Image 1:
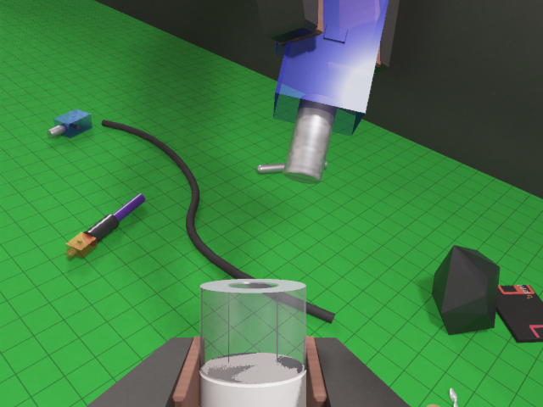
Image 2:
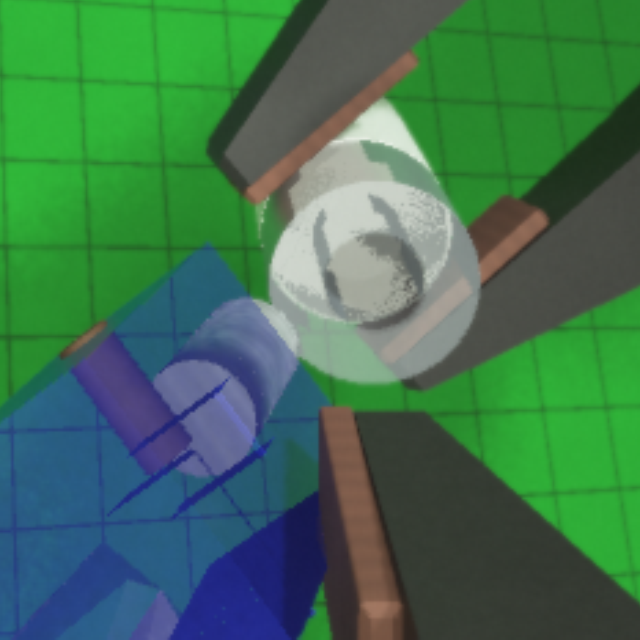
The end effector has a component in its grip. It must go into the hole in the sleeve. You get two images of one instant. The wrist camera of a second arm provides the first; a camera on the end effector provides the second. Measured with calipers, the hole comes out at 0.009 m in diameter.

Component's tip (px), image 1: [301, 178]
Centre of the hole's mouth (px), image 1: [253, 285]
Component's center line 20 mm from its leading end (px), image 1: [322, 87]
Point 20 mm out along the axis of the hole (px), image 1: [253, 175]
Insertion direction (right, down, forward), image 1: [0.00, 1.00, -0.04]
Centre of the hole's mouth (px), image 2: [374, 283]
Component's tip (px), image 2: [249, 347]
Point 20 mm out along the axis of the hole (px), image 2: [406, 372]
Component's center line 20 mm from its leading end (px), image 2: [185, 436]
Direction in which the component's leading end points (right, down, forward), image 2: [0.25, -0.05, 0.97]
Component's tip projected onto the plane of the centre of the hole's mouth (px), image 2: [239, 260]
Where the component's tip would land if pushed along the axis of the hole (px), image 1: [301, 279]
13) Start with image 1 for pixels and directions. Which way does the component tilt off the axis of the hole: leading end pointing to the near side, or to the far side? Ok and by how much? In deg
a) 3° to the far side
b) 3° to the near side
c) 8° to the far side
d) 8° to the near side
d
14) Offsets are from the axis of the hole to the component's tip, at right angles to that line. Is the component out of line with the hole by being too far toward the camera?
No
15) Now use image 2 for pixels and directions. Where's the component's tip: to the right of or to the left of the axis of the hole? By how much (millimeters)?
Left, 11.4 mm
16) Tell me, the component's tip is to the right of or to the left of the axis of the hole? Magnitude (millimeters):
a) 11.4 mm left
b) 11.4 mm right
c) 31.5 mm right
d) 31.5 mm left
a
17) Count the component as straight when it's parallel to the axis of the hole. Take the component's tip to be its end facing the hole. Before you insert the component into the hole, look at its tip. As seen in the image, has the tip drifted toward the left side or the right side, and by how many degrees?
The right side, 13 degrees
